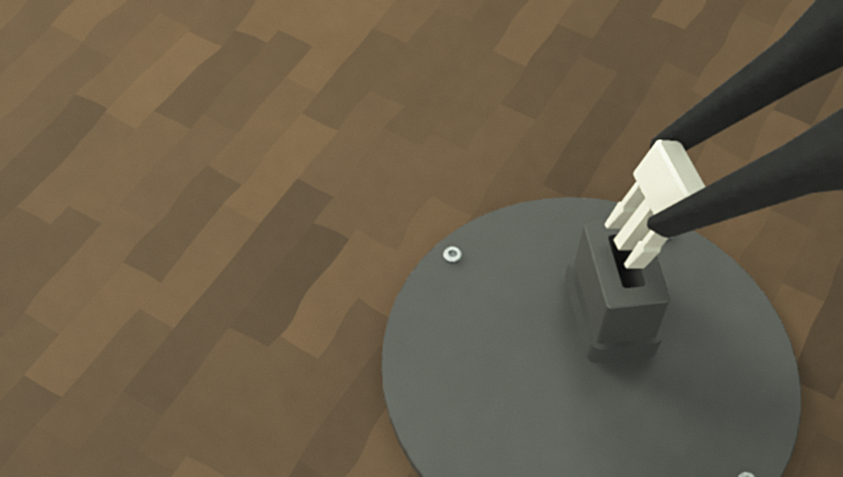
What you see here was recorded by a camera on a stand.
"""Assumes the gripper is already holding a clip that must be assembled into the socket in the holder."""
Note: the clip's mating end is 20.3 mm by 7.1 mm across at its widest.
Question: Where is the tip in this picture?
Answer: (624, 245)

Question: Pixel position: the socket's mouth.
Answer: (626, 260)

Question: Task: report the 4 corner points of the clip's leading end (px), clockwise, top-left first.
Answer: (604, 223), (622, 224), (644, 268), (626, 268)

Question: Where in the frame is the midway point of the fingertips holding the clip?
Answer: (657, 189)

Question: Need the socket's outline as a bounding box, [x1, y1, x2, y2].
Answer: [607, 232, 646, 288]

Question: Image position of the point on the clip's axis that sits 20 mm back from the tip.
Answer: (656, 204)

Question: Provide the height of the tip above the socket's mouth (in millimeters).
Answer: 6.4

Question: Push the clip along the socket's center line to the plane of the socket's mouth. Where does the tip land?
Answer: (620, 257)

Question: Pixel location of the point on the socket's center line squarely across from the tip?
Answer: (630, 249)

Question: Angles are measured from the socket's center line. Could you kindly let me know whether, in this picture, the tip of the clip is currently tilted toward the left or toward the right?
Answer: The tip is tilted toward the left.

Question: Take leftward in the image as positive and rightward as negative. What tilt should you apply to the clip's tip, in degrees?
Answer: -16°

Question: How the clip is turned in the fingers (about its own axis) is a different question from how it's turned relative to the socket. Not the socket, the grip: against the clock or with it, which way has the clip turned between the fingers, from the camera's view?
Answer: against

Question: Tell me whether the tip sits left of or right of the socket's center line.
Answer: left

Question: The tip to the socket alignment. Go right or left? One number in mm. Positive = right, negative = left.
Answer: 2.0

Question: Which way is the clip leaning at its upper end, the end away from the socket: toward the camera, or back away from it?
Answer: Back away from it

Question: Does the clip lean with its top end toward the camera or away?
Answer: away

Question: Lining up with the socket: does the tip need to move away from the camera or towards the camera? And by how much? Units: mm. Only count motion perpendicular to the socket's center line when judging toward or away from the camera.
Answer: 0.6 mm towards

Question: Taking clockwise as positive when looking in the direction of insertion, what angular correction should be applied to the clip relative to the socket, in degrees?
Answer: 8°

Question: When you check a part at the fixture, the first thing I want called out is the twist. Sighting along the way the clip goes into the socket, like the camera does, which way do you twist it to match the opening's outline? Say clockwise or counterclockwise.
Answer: clockwise
